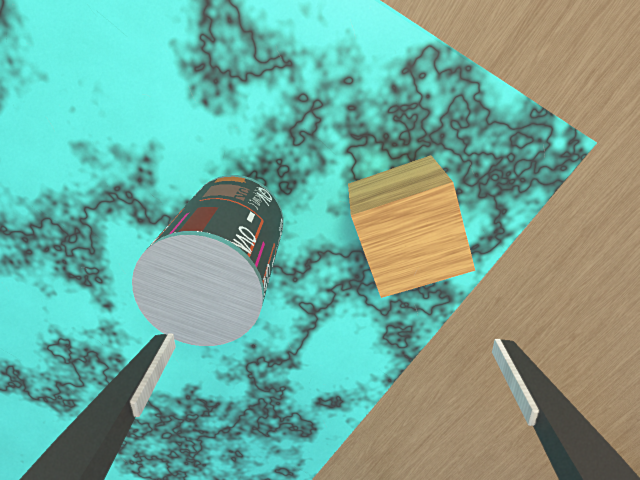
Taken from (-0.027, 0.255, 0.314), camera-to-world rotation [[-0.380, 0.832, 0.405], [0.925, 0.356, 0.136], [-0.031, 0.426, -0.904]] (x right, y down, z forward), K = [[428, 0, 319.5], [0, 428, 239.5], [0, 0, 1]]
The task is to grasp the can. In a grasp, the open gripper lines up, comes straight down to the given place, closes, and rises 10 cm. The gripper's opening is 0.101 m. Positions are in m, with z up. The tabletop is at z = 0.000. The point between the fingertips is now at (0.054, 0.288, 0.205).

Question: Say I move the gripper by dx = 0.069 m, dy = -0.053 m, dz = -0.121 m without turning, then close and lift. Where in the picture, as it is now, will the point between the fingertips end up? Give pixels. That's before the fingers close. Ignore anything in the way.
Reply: (211, 271)

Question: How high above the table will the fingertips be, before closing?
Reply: 0.084 m

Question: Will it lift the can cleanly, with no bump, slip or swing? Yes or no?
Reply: Yes

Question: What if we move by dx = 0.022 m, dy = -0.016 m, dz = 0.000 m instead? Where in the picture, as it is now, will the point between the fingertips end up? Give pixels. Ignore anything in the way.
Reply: (262, 374)

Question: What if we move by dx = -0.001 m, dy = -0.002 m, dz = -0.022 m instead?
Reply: (329, 300)

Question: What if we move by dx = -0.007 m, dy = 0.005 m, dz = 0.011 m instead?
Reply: (356, 352)

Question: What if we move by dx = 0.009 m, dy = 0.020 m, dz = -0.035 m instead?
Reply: (370, 318)

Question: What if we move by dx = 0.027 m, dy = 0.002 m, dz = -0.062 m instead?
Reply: (314, 302)

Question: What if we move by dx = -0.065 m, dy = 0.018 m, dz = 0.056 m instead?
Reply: (622, 304)

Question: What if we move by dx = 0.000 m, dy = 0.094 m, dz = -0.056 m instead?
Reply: (518, 330)

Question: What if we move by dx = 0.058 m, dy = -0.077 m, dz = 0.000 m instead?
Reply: (64, 392)
